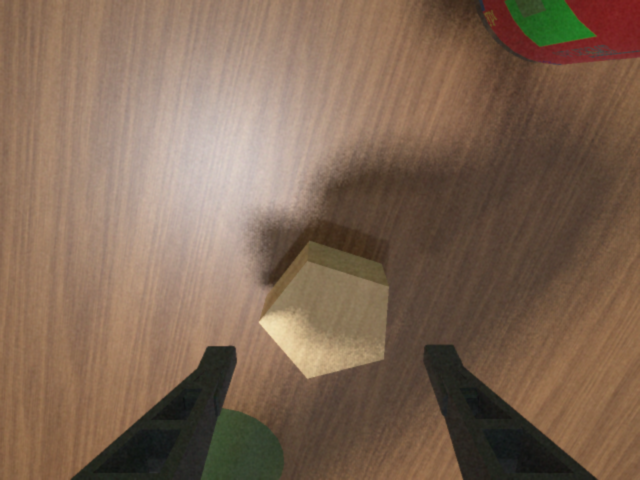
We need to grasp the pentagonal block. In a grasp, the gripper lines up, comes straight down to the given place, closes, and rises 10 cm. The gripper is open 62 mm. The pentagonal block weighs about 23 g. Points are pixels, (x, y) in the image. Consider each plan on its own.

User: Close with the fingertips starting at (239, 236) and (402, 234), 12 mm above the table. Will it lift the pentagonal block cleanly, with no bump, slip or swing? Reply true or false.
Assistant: false

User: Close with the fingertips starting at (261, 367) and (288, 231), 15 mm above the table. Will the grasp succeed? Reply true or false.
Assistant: false

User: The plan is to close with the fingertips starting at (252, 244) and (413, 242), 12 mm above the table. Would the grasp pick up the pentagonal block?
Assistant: No

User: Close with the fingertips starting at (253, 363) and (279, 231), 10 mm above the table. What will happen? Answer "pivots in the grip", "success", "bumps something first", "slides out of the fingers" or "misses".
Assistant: slides out of the fingers

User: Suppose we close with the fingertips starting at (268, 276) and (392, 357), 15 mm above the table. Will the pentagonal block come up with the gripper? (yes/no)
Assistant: yes

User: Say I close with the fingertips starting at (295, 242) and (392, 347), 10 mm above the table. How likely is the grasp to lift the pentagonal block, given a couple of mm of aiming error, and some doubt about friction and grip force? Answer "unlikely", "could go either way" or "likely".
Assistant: likely

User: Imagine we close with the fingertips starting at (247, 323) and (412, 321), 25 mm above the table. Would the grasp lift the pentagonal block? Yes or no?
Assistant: No

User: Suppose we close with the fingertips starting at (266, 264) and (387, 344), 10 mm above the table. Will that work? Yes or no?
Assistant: Yes

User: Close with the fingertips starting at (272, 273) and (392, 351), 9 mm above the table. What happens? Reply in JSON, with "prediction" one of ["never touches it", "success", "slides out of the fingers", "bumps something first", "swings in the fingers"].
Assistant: {"prediction": "success"}

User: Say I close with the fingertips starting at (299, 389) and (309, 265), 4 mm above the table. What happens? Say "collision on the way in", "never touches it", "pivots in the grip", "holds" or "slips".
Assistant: collision on the way in

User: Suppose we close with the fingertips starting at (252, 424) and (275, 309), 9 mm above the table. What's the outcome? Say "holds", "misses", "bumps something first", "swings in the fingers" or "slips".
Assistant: bumps something first

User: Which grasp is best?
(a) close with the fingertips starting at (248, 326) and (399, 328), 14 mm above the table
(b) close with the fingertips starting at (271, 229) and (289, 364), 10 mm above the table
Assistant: (a)
